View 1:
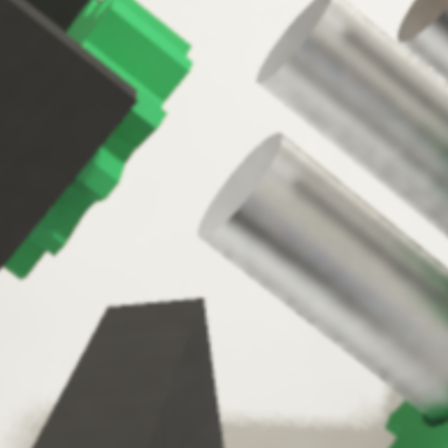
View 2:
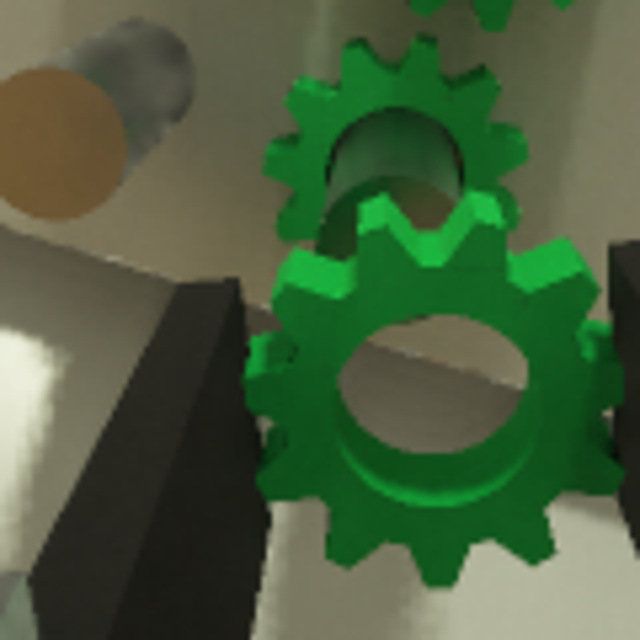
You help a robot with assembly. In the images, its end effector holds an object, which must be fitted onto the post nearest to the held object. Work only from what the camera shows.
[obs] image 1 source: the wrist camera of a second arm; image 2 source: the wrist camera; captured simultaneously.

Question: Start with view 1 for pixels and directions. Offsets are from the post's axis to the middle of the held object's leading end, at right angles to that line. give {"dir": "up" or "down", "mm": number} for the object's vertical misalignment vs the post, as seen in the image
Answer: {"dir": "down", "mm": 6.4}
